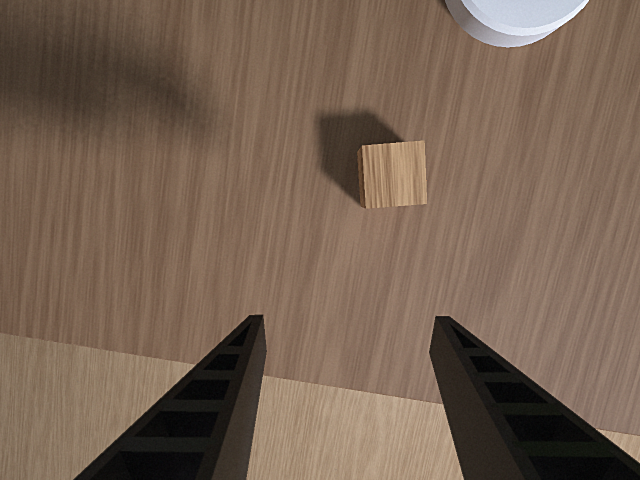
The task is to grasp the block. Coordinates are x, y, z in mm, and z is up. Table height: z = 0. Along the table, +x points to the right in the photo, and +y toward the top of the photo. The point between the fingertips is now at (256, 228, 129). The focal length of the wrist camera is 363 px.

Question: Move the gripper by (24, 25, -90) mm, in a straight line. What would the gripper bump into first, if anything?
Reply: Nothing

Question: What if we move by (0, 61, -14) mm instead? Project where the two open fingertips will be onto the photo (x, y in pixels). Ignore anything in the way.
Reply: (268, 153) and (427, 153)

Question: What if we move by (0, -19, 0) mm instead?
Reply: (266, 385) and (429, 387)
